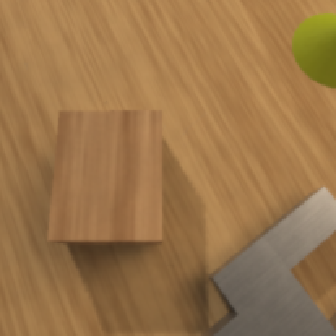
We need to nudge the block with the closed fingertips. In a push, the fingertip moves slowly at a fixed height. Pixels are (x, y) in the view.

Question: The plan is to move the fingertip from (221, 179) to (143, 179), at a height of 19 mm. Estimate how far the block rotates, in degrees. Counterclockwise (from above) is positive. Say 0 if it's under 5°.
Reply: 0
